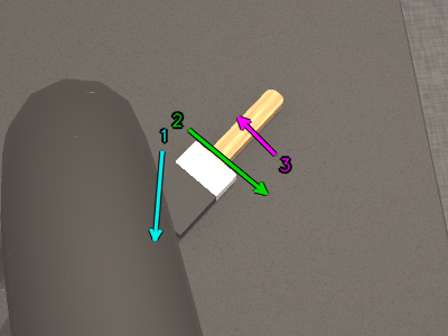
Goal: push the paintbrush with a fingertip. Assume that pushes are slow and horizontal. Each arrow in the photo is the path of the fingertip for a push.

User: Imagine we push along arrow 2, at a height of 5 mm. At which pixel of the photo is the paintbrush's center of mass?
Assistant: (210, 166)

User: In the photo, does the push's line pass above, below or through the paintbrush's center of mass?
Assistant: Above it

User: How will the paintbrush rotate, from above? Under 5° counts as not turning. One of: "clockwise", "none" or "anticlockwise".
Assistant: clockwise
